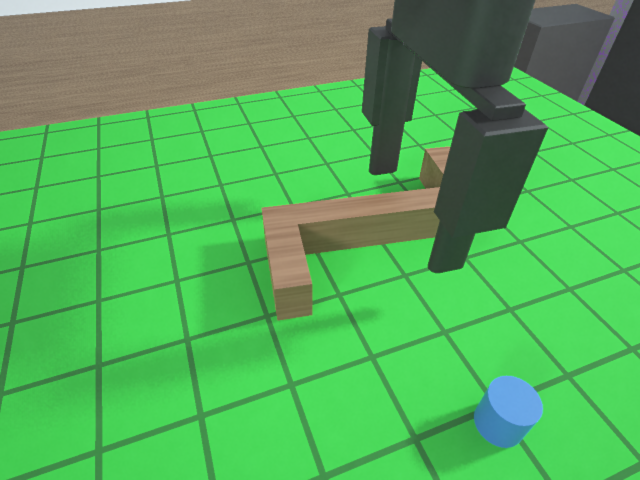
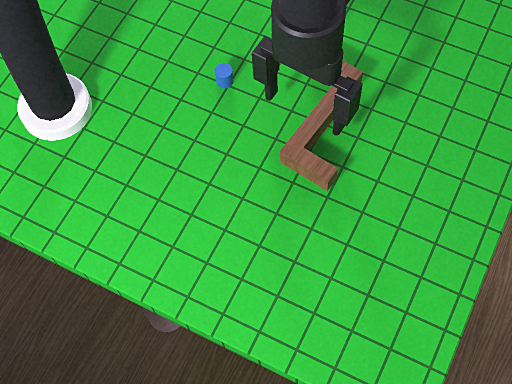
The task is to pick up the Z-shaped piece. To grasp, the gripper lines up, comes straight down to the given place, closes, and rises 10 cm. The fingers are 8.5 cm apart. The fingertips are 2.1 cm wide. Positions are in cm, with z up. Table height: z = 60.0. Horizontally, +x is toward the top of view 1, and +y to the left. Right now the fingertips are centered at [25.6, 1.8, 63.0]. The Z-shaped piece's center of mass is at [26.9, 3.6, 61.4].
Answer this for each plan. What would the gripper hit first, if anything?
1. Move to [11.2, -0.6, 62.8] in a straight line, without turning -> Nothing
